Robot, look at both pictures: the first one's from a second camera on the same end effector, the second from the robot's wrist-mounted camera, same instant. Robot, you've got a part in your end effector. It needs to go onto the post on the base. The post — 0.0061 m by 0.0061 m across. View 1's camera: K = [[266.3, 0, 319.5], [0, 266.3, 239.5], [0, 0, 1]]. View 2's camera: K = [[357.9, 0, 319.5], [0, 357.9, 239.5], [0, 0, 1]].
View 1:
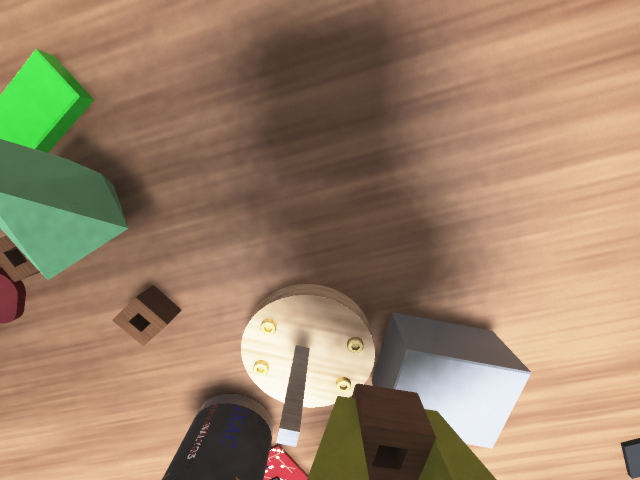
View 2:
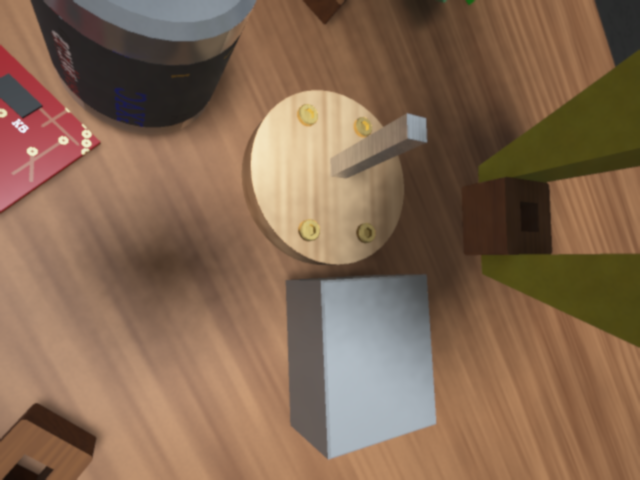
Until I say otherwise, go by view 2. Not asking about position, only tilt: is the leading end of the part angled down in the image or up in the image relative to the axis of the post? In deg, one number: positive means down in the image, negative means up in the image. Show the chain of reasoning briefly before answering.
Leading end at (484, 221)
10 mm back along its center line: (523, 217)
If it were straight, that would be at (522, 215)
The difference has a component of 1.9 px down in the image
At about 4.33 px/mm, that's 1.9 / 4.33 = 0.4 mm
Its back end leans asin(0.4 / 10) = 2° that way, so its leading end points up in the image
=> -2
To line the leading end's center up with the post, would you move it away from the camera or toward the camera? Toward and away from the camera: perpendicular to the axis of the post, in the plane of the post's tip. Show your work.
View 2: leading end at (484, 221), post at (416, 128)
View 1: leading end at (379, 411), post at (287, 437)
Let g be the gap along the axis, d the offset away from view 2's camera, and s the offset downward in view 2
s ≈ 27.0 mm
In view 2 it looks 5.7 mm out along the axis: 0.75 g + 0.65 d - 0.13 s = 5.7
In view 1 it looks -8.5 mm out along the axis: 0.81 g - 0.57 d - 0.16 s = -8.5
Solving: g = 2.7 mm, d = 11.1 mm
=> toward
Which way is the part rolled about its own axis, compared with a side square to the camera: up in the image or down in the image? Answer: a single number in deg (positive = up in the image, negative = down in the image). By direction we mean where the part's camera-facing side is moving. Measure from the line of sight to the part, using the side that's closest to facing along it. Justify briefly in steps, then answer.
Across its leading end, its midline runs from (483, 188) to (485, 255)
Square to the camera, that would run from (481, 188) to (488, 254)
So it's rolled about 6° up in the image
=> +6
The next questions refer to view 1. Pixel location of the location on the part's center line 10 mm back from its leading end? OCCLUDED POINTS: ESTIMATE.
(388, 450)
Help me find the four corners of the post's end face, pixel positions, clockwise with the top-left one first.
(279, 428), (299, 432), (296, 446), (276, 442)
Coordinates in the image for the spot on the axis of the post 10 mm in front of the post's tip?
(281, 475)
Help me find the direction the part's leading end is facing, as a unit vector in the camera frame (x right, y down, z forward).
[0.00, -0.29, 0.96]
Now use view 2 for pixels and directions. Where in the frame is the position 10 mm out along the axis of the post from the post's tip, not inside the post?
(449, 111)
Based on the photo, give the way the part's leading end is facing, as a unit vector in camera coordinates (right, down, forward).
[-0.48, 0.05, 0.88]
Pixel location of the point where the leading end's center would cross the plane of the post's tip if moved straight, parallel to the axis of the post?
(476, 223)
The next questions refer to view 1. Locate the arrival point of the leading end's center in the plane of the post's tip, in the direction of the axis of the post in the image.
(377, 403)
